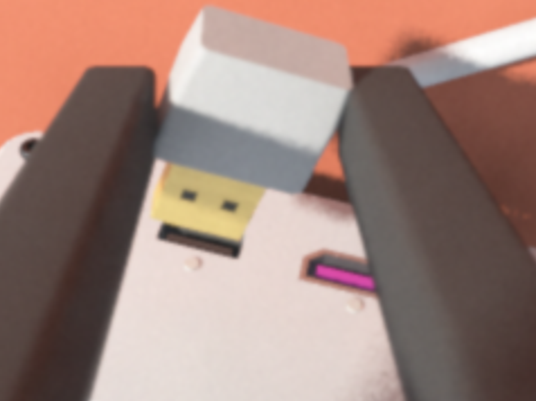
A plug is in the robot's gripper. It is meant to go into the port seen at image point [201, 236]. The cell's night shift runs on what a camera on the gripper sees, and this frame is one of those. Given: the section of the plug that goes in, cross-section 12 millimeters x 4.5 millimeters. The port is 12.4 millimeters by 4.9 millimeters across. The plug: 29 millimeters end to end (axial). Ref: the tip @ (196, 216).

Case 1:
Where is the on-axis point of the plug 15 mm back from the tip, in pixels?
(234, 135)

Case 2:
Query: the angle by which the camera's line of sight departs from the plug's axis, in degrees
43.4

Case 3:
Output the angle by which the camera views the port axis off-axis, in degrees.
41.2

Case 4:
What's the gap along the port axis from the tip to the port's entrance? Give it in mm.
13 mm

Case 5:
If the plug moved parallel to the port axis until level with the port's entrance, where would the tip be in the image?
(188, 285)

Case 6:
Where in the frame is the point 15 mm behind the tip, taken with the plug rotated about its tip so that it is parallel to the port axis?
(205, 128)

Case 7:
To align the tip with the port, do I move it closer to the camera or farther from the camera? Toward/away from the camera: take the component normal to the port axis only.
Farther

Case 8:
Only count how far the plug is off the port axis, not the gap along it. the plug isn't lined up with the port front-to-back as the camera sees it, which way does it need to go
back, away from the camera

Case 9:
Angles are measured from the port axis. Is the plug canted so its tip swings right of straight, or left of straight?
Left

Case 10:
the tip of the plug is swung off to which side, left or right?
left

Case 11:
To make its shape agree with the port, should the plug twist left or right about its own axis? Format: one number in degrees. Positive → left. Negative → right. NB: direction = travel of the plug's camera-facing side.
12.1

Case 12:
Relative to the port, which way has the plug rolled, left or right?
Right

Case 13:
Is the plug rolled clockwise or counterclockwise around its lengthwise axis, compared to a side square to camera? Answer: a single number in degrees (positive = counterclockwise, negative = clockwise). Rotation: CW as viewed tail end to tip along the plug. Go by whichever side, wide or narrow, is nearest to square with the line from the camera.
16.6
